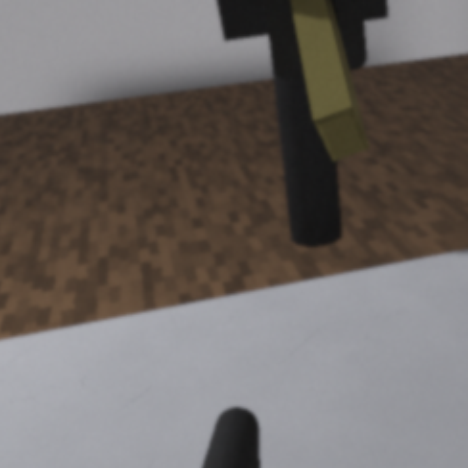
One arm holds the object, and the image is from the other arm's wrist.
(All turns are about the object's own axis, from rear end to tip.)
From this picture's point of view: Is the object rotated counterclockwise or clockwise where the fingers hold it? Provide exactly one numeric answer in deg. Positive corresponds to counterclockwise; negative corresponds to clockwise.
+15

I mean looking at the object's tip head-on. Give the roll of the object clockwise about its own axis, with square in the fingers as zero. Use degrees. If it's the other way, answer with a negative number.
-15
